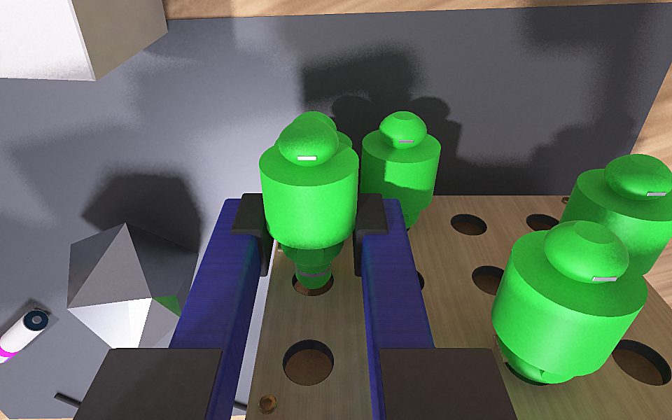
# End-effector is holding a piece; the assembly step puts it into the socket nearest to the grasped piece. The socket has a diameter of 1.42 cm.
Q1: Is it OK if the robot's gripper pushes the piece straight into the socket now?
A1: Yes. It's lined up and straight, so guide it straight in.
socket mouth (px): (312, 280)
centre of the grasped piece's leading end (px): (313, 278)
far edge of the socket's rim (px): (312, 266)
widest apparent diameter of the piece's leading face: 28 px
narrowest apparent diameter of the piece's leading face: 20 px
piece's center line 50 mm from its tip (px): (308, 153)
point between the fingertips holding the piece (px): (312, 215)
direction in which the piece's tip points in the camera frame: [0.00, 0.81, 0.58]
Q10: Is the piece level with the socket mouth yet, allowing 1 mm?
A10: yes
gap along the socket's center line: 0.1 mm
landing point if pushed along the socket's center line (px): (313, 278)
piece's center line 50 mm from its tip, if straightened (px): (308, 153)
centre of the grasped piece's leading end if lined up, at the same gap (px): (312, 279)
